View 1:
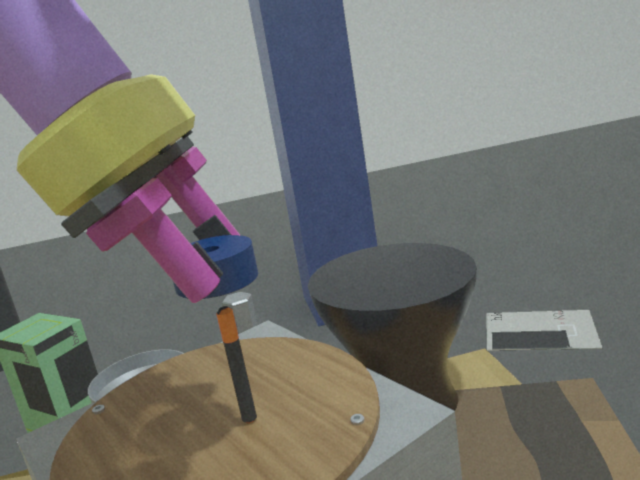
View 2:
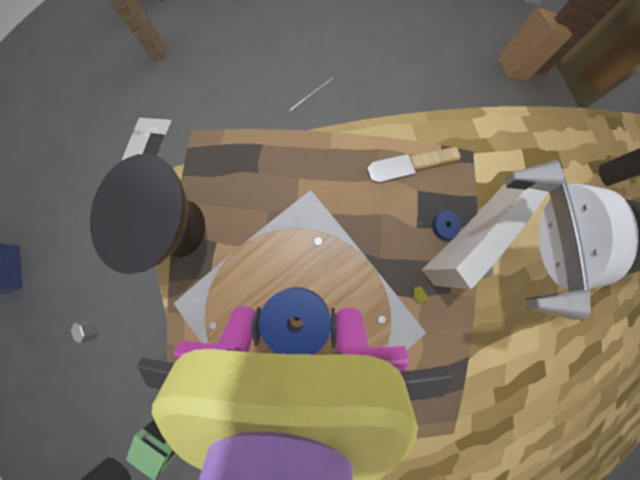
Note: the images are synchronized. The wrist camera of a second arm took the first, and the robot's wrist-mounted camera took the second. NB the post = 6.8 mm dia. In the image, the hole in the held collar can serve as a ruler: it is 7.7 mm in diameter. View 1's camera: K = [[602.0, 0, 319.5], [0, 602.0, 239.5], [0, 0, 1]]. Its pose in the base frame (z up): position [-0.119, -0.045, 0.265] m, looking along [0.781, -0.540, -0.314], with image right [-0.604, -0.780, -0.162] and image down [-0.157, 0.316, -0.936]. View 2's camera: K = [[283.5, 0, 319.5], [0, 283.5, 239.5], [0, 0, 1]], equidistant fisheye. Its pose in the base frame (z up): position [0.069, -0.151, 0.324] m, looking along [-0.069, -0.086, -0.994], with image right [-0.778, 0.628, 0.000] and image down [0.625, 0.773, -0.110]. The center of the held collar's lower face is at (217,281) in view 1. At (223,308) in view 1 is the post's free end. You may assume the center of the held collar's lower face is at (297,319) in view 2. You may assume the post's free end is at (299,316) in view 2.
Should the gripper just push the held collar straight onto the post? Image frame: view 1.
Yes. It's lined up and straight, so push it straight on.
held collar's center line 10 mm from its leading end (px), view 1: (212,258)
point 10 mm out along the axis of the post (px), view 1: (218,286)
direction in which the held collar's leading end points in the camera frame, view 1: [0.16, 0.94, 0.30]
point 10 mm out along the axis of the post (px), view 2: (297,319)
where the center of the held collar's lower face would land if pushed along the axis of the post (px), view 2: (299,316)
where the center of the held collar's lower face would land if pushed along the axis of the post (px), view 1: (223,308)
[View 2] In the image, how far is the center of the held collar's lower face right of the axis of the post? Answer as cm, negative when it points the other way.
0.0
